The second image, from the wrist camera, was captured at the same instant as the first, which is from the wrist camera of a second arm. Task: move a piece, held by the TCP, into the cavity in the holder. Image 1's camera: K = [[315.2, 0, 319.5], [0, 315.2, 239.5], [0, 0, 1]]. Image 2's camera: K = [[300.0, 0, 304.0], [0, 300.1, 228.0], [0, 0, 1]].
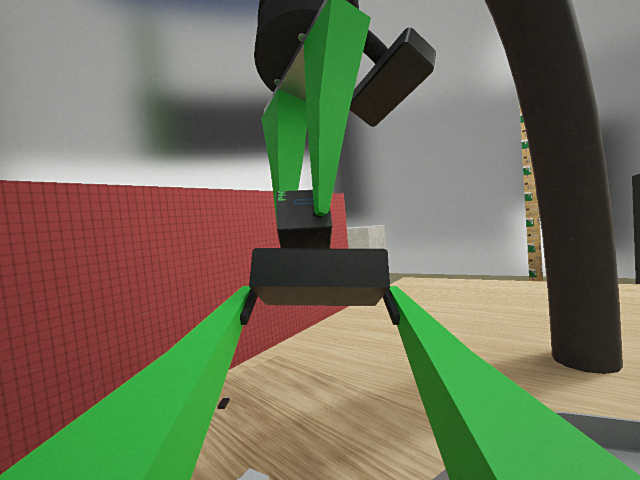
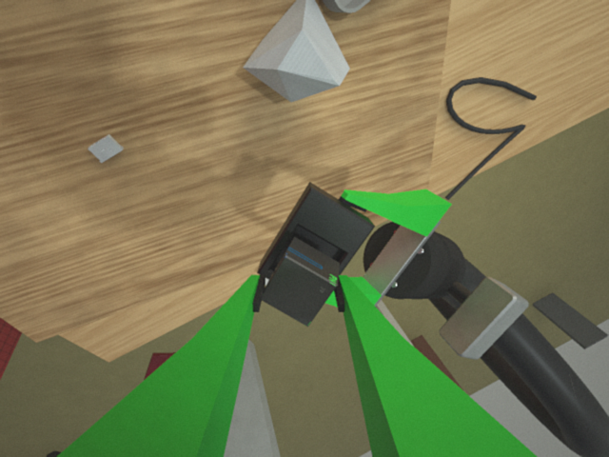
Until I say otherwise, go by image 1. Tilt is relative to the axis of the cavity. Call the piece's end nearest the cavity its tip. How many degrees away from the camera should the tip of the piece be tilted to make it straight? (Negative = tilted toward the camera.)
8°

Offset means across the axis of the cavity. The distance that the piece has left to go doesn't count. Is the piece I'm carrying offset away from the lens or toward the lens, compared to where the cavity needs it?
It's offset away from the lens.

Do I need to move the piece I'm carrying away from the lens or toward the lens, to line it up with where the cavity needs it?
I need to move it toward the lens.

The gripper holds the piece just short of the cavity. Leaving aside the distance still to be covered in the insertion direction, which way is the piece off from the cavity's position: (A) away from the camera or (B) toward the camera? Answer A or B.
A

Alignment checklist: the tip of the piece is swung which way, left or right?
right
